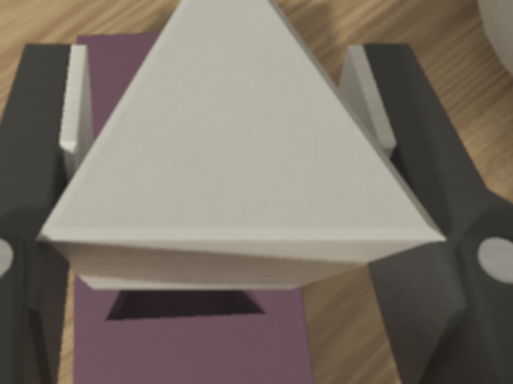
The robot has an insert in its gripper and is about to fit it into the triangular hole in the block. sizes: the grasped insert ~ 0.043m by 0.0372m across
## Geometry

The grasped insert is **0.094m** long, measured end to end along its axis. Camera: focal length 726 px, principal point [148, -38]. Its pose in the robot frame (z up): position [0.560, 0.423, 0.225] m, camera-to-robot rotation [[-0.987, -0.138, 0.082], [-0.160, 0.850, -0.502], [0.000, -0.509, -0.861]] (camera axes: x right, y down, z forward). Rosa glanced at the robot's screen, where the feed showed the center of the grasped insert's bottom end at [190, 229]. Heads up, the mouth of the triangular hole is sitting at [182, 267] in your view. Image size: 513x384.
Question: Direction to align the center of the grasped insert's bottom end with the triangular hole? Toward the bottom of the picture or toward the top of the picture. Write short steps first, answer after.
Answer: Tip at [190, 229], triangular hole at [182, 267]
Gap along the axis ≈ 43.9 mm
Pushed straight in, it lands at [182, 259]
Its miss has a component of 7.5 px toward the top of the picture
Scale that way ≈ 3.86 px/mm
Offset = 7.5 / 3.86 = 1.9 mm
Final answer: Down
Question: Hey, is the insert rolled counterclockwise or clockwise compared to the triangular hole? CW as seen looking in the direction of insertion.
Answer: Clockwise
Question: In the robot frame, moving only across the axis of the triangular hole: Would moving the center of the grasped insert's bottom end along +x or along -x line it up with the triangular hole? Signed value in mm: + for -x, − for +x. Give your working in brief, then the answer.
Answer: Move right ≈ 0.0 mm, along [-0.99, -0.16, 0.00]
Move toward the bottom of the picture ≈ 2.0 mm, along [-0.16, 0.99, 0.00]
x: 0.0 × -0.99 + 2.0 × -0.16 = -0.3 mm
Final answer: +0.3
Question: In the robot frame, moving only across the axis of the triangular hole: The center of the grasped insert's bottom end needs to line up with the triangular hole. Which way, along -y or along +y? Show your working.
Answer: Move right ≈ 0.0 mm, along [-0.99, -0.16, 0.00]
Move toward the bottom of the picture ≈ 2.0 mm, along [-0.16, 0.99, 0.00]
y: 0.0 × -0.16 + 2.0 × 0.99 = 2.0 mm
Final answer: +y
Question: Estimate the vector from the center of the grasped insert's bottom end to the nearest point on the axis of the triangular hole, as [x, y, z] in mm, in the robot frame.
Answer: [-0.3, 1.9, 0.0]
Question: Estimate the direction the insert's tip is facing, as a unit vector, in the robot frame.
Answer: [0.01, -0.06, -1.00]
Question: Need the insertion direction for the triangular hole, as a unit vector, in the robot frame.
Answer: [0.00, 0.00, -1.00]
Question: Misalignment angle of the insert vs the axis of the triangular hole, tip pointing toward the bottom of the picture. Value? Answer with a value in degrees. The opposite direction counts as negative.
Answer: -3
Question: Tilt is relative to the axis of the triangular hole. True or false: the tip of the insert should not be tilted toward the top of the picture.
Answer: True
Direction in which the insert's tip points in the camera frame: [0.00, 0.46, 0.89]
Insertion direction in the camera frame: [0.00, 0.51, 0.86]
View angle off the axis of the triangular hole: 8°
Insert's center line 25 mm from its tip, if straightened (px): [196, 205]
